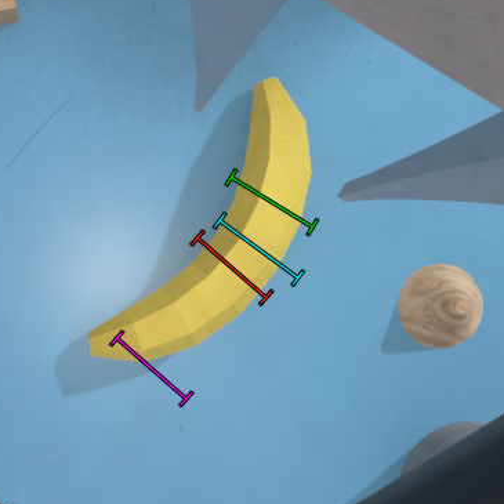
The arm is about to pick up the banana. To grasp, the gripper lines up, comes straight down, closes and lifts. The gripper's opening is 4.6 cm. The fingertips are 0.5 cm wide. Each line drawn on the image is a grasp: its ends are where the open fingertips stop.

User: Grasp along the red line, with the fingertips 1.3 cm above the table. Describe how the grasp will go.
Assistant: It's held firmly, and lifts cleanly.
